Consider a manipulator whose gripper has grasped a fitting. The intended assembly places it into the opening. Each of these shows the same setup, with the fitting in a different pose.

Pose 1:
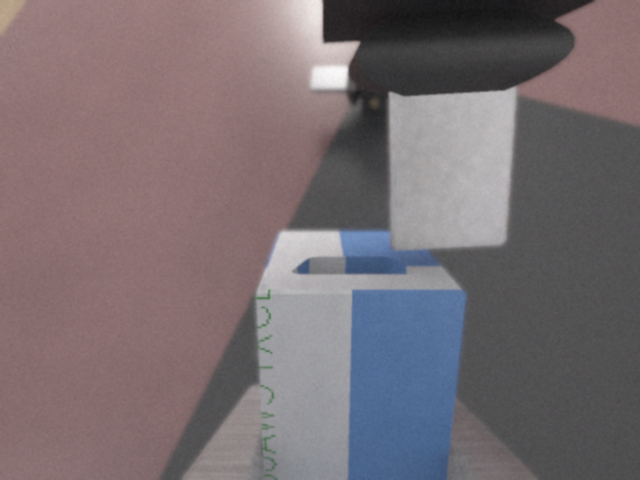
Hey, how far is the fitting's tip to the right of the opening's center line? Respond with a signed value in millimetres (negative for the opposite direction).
16

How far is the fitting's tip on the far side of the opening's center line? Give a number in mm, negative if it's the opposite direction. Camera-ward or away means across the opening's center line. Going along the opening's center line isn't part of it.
4
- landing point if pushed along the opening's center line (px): (440, 262)

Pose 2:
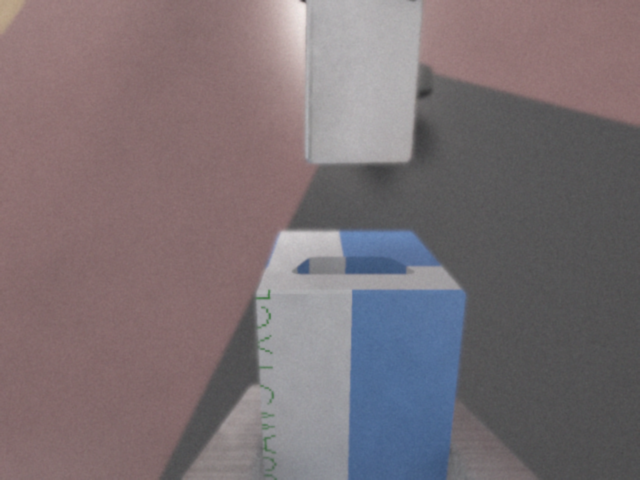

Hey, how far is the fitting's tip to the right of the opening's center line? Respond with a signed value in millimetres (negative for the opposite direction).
0

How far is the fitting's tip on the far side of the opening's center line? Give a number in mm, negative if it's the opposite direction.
3
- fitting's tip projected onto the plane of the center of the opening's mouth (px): (349, 258)

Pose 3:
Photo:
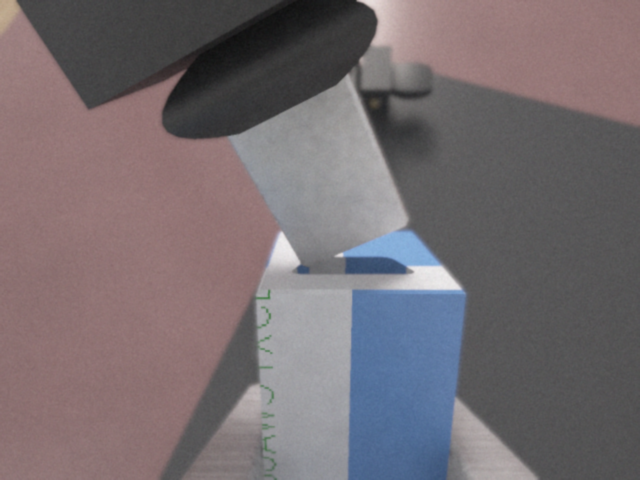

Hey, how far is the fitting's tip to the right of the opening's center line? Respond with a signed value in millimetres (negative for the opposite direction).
0

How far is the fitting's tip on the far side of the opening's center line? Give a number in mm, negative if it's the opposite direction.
0
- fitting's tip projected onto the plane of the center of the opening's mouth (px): (353, 264)

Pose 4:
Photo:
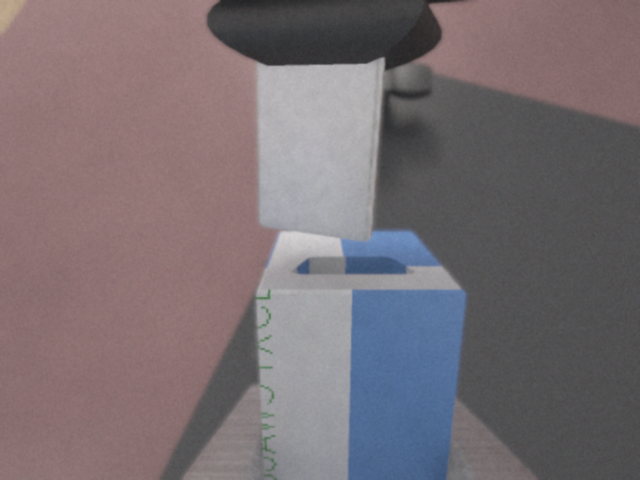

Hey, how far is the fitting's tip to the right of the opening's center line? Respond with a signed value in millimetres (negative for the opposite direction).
-5

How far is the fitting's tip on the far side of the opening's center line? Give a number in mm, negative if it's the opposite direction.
-3
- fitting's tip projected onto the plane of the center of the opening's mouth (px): (319, 270)

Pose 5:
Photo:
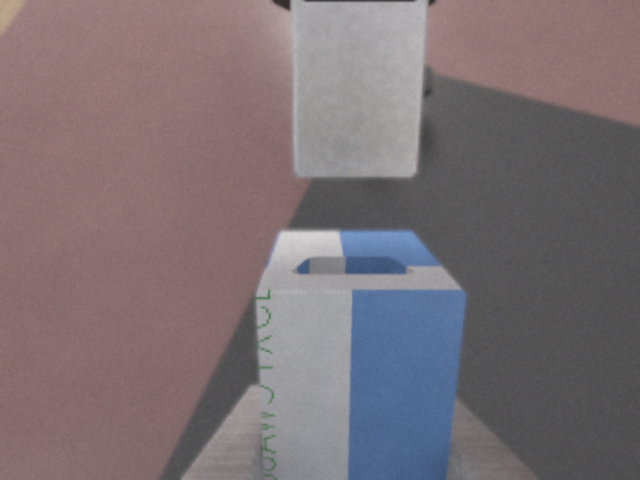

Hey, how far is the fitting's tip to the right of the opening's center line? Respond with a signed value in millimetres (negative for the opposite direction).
0

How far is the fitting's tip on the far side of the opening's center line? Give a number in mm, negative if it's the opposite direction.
0
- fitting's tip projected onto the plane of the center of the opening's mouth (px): (351, 264)

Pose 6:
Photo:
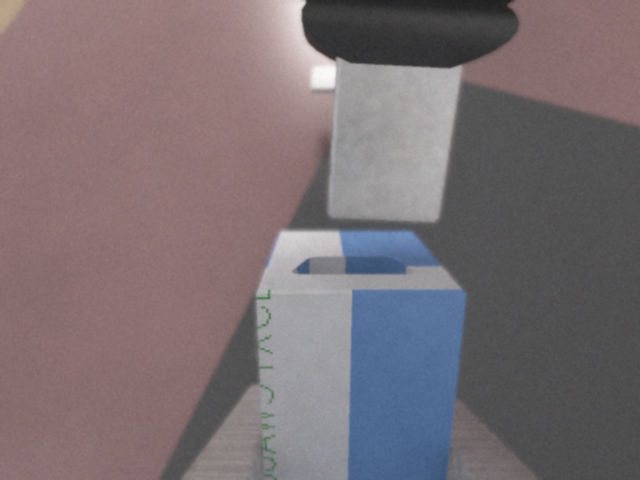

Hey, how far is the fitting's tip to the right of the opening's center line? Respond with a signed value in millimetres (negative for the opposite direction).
5

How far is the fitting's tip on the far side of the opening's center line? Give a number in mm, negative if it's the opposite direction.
5
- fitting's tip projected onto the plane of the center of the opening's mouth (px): (378, 257)
